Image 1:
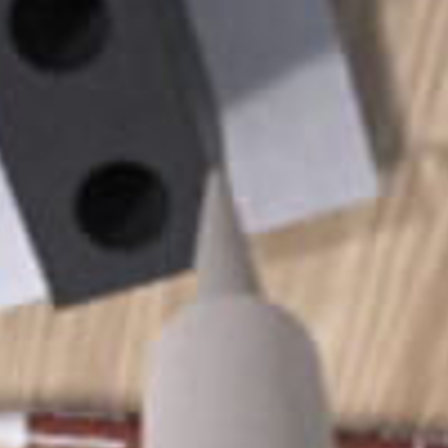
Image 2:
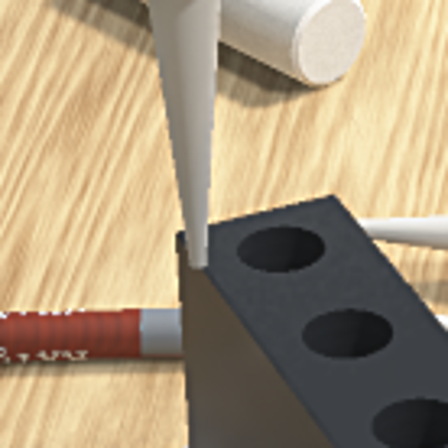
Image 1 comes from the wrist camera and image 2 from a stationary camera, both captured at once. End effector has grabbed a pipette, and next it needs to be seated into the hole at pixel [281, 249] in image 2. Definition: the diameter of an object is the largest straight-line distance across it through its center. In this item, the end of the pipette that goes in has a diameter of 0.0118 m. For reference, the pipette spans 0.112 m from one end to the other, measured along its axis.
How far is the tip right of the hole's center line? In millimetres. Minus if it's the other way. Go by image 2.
-12

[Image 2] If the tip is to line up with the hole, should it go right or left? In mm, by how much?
Right, 12 mm

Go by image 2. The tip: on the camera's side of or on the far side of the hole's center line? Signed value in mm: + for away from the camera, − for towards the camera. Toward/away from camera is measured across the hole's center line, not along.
-5

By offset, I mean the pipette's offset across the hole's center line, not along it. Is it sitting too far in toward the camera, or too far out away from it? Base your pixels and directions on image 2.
Too far in toward the camera
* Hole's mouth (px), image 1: [122, 207]
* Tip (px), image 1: [218, 178]
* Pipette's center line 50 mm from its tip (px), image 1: [232, 363]
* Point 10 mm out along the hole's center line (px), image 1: [122, 238]
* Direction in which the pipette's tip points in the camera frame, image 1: [0.01, -0.59, 0.81]
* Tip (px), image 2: [197, 264]
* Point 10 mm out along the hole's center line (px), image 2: [278, 190]
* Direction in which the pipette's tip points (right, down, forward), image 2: [-0.01, 0.88, 0.48]
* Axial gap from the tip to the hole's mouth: 1 mm
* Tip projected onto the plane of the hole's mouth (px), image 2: [198, 271]
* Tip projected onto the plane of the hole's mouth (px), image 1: [217, 175]
